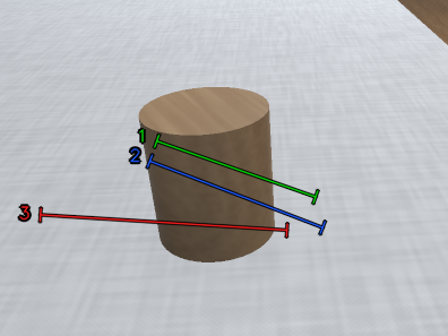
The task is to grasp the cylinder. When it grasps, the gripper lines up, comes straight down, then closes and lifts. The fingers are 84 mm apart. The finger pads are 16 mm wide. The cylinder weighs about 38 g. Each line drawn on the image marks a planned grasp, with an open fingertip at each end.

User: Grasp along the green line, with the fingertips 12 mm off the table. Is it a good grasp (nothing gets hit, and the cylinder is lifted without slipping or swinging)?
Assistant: No
